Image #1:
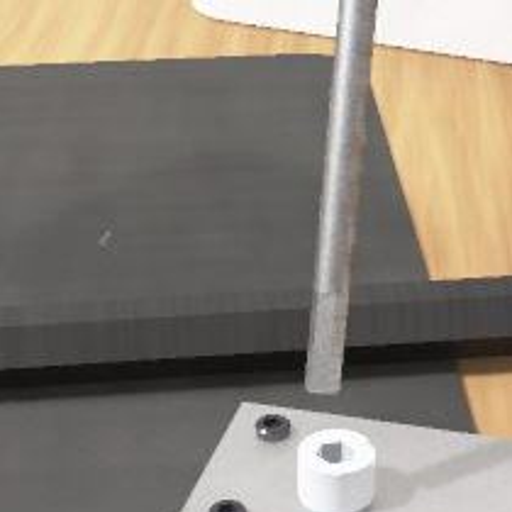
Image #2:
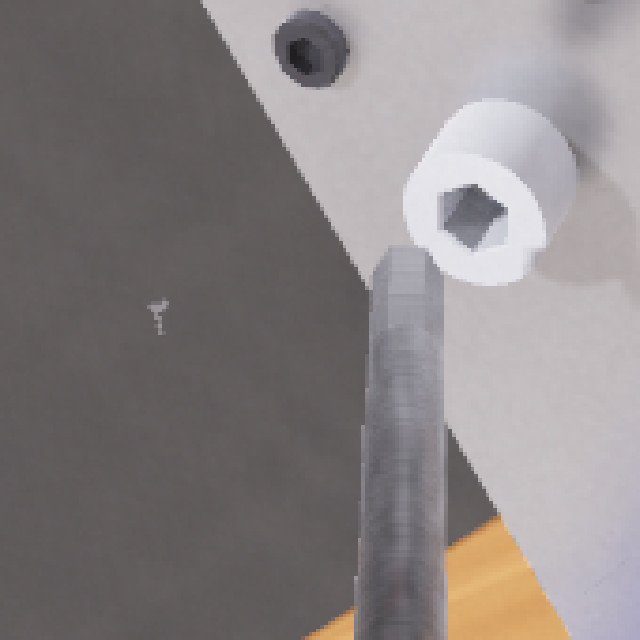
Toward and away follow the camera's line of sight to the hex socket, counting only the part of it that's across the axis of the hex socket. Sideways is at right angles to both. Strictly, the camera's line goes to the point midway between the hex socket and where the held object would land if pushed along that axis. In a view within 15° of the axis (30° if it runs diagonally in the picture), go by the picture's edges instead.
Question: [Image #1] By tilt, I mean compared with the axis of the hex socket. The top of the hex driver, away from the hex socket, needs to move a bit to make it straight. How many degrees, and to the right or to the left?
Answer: 5° to the left
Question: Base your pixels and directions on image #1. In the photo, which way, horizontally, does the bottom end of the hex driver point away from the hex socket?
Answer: Left
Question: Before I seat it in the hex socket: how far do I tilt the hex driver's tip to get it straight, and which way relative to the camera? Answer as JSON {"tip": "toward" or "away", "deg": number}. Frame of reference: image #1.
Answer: {"tip": "away", "deg": 24}
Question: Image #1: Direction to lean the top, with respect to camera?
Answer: Toward the camera.
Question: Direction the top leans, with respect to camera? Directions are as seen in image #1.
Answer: Away from the camera.
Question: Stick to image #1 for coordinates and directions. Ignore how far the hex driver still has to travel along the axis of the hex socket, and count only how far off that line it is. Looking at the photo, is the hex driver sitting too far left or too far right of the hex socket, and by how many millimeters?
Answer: Too far left, 1.6 mm
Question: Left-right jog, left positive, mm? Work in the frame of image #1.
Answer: -1.6 mm
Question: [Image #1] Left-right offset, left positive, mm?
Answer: 1.6 mm
